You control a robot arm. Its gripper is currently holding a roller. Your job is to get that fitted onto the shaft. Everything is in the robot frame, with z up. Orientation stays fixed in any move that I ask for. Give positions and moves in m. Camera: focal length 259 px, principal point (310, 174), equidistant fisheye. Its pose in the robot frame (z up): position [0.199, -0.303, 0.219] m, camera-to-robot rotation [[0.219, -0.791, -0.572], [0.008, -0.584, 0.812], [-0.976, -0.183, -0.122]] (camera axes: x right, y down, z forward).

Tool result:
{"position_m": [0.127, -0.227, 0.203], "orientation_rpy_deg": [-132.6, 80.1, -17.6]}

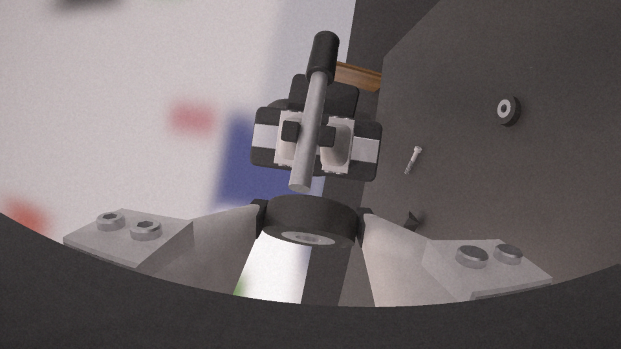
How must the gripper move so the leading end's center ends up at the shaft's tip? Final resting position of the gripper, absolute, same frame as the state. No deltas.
[0.130, -0.219, 0.209]
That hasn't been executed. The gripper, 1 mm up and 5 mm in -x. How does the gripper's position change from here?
[-0.005, 0.000, 0.001]
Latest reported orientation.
[-132.6, 80.1, -17.6]
